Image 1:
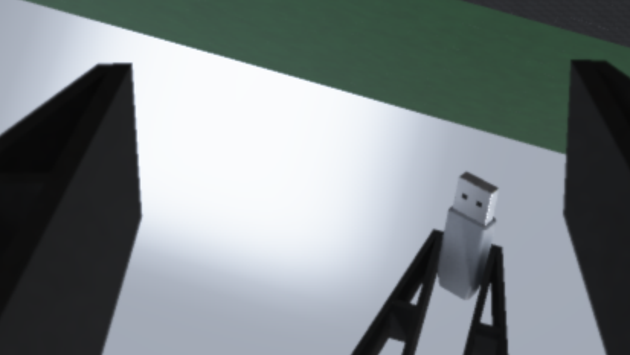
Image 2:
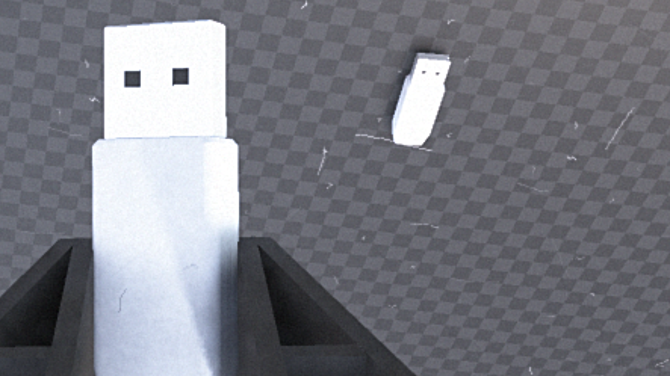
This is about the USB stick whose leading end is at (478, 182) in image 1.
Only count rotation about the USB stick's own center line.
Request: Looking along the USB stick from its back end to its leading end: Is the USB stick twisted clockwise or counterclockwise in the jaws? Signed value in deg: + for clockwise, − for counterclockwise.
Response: -23
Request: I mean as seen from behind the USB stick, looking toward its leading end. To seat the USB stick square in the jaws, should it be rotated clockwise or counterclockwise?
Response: clockwise
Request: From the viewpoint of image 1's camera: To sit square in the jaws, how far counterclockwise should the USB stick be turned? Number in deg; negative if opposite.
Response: 23
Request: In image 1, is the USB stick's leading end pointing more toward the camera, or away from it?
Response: toward
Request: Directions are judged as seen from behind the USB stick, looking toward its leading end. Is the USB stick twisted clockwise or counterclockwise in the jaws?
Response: counterclockwise
